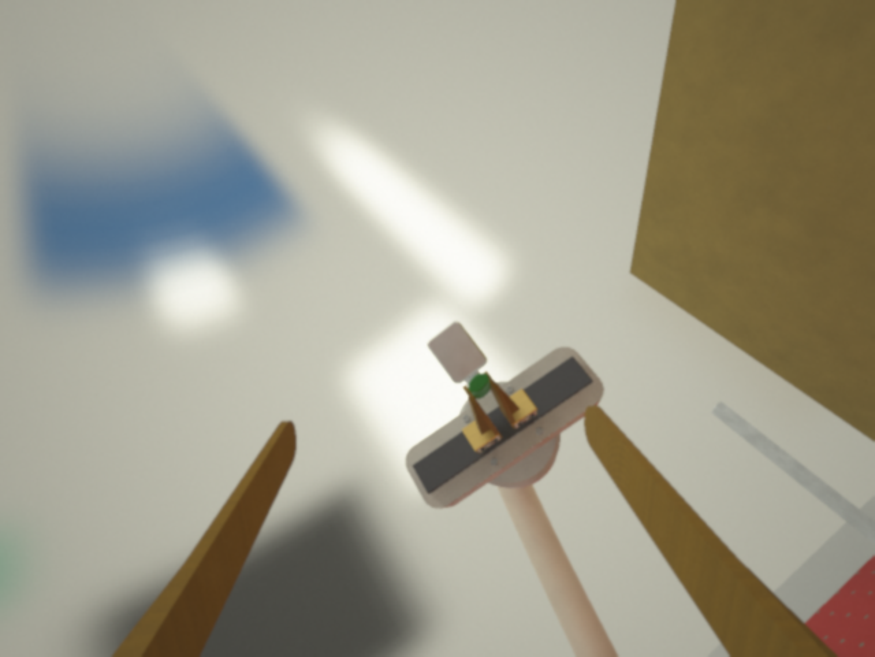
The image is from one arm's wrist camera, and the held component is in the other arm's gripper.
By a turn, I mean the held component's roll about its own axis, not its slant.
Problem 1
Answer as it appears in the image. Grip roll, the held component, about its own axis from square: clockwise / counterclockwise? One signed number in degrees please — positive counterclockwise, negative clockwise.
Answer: 6
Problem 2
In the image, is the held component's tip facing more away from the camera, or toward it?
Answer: Toward
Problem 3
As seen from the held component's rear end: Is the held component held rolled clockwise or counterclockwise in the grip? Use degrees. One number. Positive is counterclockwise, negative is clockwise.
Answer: -6
